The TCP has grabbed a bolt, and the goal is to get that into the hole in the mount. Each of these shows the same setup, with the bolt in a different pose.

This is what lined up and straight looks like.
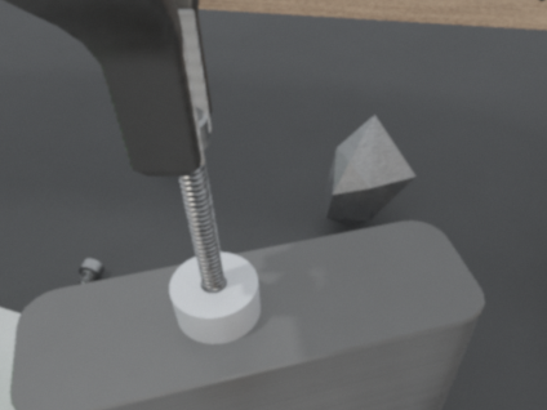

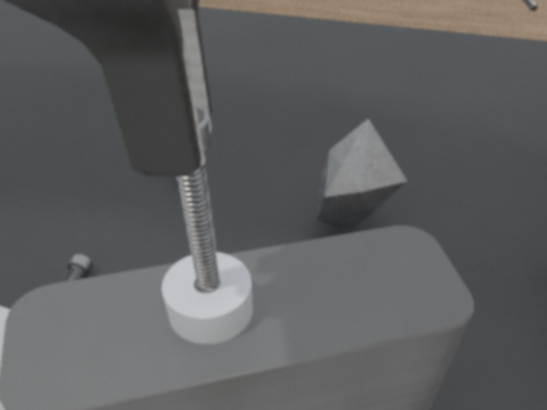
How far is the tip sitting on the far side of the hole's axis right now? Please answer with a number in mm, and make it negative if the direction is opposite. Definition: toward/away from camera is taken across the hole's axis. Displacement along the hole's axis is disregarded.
0
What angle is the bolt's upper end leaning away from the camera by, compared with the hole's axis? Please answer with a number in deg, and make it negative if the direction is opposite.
0
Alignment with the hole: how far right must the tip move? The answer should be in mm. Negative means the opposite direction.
0
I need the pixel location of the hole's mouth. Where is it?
(207, 283)
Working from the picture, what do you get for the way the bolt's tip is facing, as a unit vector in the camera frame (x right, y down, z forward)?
[-0.03, 0.66, 0.75]

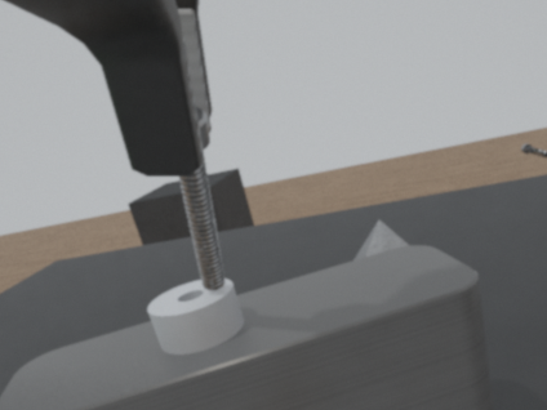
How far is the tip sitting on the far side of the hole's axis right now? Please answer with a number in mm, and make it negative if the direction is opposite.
-2
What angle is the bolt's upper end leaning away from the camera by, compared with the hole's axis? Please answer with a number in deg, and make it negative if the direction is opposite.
-30
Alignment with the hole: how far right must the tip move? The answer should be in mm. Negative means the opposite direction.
-5
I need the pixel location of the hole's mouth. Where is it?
(190, 295)
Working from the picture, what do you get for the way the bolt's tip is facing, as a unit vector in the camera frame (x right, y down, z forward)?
[0.00, 0.66, 0.75]

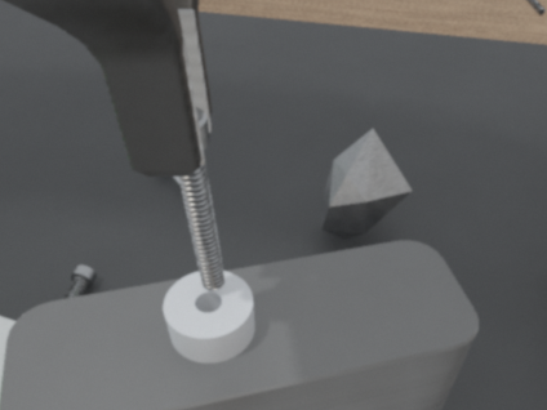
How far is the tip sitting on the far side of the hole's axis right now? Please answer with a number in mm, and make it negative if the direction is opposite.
+3
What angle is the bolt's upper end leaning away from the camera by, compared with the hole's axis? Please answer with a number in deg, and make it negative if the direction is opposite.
0
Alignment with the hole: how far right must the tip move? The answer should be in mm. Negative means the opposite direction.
-2
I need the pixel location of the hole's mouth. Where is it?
(208, 302)
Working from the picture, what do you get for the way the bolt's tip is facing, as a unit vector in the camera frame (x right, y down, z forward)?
[0.00, 0.66, 0.75]

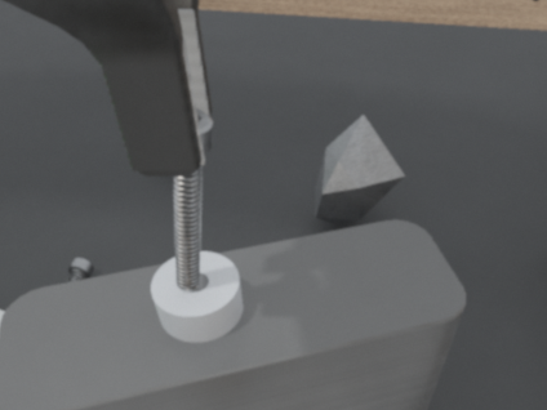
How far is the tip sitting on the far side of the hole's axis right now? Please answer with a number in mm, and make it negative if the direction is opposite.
0
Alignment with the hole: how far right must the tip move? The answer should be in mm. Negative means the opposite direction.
+2
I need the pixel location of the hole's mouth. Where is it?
(195, 282)
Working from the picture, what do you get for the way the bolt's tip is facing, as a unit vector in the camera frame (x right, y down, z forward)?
[-0.16, 0.66, 0.74]

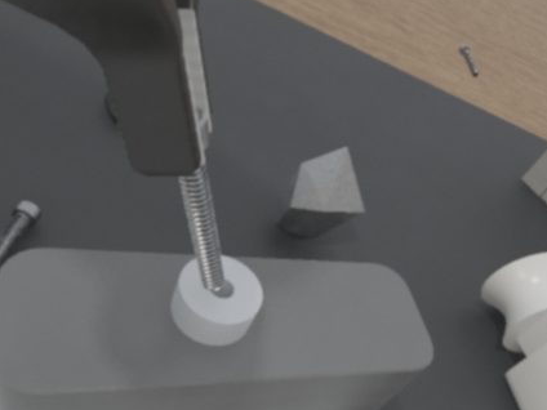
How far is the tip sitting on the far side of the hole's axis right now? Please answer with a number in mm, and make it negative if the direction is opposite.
-2
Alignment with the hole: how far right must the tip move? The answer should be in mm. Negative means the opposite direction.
+2
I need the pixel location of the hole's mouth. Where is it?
(221, 288)
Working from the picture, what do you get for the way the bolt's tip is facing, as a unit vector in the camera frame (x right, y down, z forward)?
[0.00, 0.66, 0.75]
